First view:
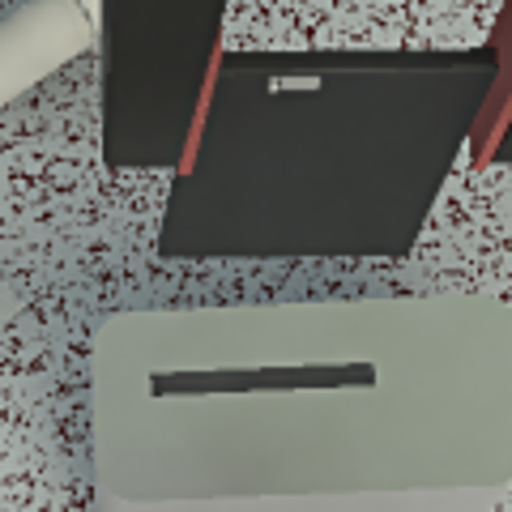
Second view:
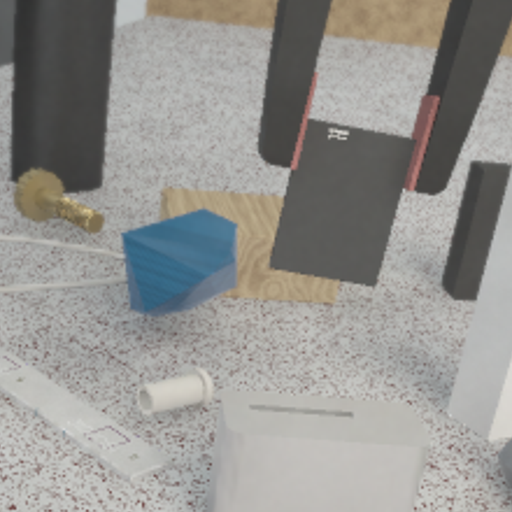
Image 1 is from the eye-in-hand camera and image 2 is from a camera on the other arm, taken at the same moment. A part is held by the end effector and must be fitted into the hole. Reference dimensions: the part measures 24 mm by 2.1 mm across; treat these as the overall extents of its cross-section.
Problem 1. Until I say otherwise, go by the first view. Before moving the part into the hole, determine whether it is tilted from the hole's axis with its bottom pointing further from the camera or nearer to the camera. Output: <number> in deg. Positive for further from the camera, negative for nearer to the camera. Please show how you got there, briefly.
Bottom at (282, 248)
30 mm back along its center line: (346, 73)
If it were straight, that would be at (314, 105)
The difference has a component of 39.0 px further from the camera
At about 11.34 px/mm, that's 39.0 / 11.34 = 3.4 mm
Its tail end leans asin(3.4 / 30) = 7° that way, so its bottom points nearer to the camera
=> -7
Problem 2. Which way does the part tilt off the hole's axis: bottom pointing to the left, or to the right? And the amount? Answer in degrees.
left, 4°
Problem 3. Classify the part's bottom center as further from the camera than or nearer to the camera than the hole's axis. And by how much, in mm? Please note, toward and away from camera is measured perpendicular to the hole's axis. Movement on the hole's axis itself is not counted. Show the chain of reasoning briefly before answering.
The first view: bottom at (282, 248), hole at (262, 379)
The second view: bottom at (321, 277), hole at (301, 410)
Let g be the gap along the axis, d the offset away from the first view's camera, and s the offset to the right in the first view
s ≈ -1.0 mm
In the first view it looks 12.5 mm out along the axis: 0.34 g + 0.94 d + 0.01 s = 12.5
In the second view it looks 29.7 mm out along the axis: 0.9 g + 0.44 d - 0.01 s = 29.7
Solving: g = 32.2 mm, d = 1.7 mm
=> further, 1.7 mm
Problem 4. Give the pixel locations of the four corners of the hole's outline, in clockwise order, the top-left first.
(150, 373), (374, 362), (375, 385), (151, 396)
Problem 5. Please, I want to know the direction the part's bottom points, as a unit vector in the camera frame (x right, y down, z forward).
[0.00, 0.29, 0.96]
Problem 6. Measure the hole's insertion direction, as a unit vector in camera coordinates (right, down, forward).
[0.09, 0.19, 0.98]
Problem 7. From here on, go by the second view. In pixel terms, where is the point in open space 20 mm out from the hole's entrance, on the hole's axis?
(316, 332)
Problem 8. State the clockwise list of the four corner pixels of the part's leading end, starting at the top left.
(268, 266), (373, 285), (375, 287), (269, 268)
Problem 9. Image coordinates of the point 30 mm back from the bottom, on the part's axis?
(357, 138)
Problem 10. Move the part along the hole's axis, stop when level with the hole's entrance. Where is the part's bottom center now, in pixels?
(298, 406)
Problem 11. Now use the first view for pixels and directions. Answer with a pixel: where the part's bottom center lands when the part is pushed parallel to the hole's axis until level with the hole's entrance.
(256, 362)
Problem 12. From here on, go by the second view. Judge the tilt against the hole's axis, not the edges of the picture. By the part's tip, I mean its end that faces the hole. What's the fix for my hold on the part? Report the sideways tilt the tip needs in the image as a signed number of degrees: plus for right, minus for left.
4°
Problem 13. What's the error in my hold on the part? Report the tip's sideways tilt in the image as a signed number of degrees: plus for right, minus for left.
-4°
